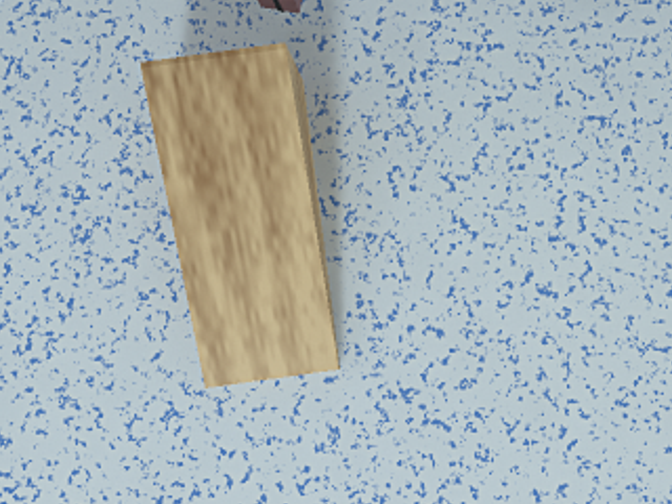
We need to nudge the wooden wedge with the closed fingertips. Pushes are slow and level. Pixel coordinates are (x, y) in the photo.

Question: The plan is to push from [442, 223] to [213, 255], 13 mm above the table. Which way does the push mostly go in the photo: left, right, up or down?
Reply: left

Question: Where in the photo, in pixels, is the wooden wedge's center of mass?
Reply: [243, 183]

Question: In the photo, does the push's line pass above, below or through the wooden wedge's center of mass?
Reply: Below it

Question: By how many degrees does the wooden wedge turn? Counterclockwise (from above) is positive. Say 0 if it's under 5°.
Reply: -44
